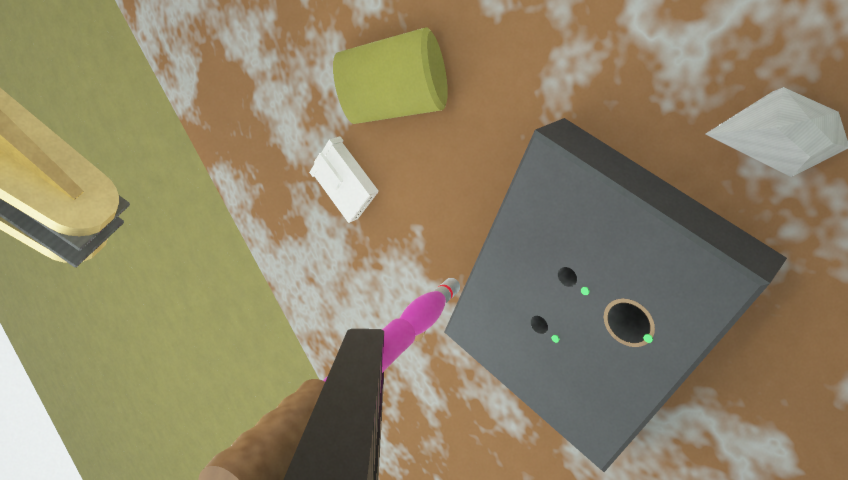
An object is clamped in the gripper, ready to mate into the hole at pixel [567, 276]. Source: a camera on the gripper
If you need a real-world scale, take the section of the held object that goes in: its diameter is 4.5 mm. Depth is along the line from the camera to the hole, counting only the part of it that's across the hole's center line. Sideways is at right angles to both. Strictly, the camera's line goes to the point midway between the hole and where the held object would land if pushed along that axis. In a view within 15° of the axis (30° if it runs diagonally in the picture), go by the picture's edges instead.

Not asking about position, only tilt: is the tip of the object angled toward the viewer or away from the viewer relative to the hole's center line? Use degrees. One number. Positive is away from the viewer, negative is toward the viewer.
15
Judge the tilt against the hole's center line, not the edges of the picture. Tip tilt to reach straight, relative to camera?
15° toward the camera.
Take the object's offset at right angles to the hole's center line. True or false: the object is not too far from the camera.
False
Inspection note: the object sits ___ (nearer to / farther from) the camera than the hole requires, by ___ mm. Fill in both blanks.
Farther from, 25 mm
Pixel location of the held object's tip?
[452, 285]
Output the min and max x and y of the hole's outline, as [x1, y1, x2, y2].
[557, 267, 576, 286]
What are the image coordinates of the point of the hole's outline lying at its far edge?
[560, 281]
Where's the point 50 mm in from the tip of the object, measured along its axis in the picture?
[356, 374]
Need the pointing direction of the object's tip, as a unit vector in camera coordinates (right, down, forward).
[0.42, -0.28, 0.86]
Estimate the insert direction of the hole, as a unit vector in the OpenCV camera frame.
[0.64, -0.33, 0.69]
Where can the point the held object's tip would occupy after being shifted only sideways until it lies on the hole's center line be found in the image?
[547, 292]
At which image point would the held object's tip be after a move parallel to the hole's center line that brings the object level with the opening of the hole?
[473, 272]
